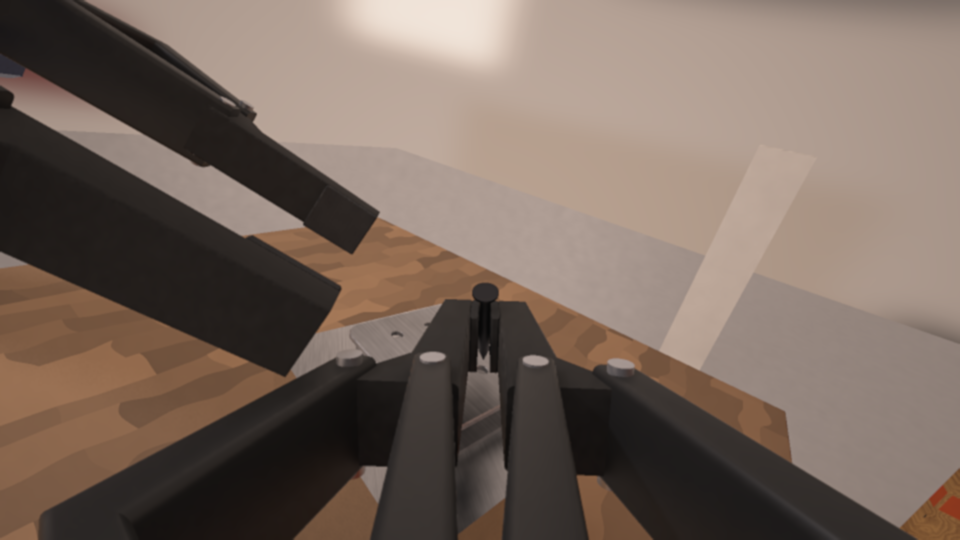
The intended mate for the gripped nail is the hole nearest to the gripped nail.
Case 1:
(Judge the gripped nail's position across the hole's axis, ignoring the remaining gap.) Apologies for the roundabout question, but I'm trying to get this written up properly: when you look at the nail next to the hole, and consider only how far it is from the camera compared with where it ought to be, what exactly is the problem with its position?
It's too far from the camera
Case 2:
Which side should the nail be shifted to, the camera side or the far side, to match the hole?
The camera side, 2.0 mm.
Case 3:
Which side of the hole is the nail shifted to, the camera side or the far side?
The far side, 2.0 mm.
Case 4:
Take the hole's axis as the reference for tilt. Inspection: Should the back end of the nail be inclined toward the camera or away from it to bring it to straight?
The back end should be inclined 20° away from the camera.
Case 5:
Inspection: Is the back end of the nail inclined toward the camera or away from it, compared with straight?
The back end is inclined 20° toward the camera.
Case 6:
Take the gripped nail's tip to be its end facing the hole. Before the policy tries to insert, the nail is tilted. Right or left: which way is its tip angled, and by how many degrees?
Right, 8 degrees
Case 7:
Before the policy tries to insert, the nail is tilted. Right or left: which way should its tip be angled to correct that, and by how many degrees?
Left, 8 degrees
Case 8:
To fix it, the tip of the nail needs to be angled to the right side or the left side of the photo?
It needs to be angled to the left side.
